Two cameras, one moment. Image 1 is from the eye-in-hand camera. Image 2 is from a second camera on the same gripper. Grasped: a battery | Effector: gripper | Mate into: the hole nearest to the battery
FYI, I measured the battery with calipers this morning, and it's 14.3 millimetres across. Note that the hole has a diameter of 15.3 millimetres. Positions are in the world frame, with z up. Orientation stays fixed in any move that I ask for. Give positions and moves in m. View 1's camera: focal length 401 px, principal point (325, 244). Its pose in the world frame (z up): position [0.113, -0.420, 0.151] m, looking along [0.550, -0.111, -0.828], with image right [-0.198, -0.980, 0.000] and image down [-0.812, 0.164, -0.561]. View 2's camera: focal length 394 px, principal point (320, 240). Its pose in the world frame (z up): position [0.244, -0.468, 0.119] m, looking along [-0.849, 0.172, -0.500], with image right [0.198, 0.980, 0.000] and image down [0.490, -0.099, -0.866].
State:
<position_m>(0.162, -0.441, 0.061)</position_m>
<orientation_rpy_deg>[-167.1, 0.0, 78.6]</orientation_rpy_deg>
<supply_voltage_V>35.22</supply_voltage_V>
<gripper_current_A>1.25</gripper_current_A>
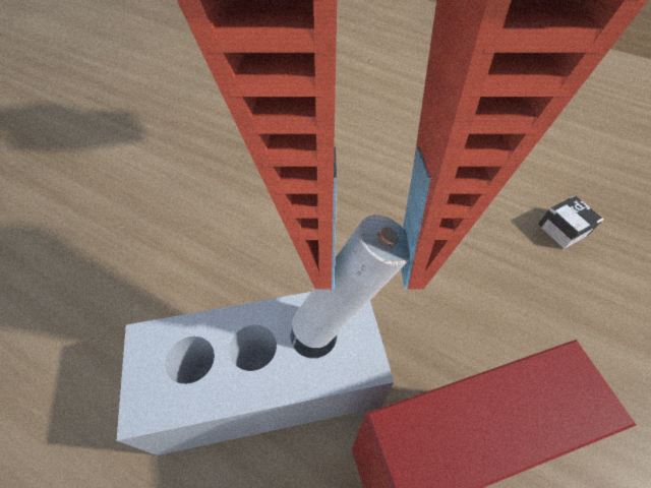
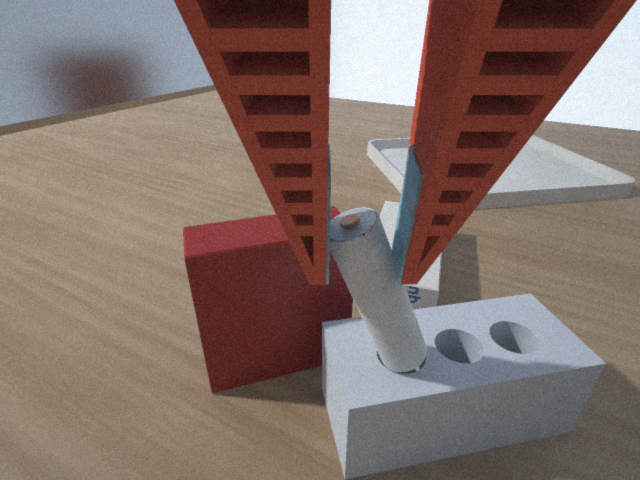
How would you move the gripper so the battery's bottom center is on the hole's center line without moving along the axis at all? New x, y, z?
(0.160, -0.441, 0.061)

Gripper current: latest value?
1.25 A
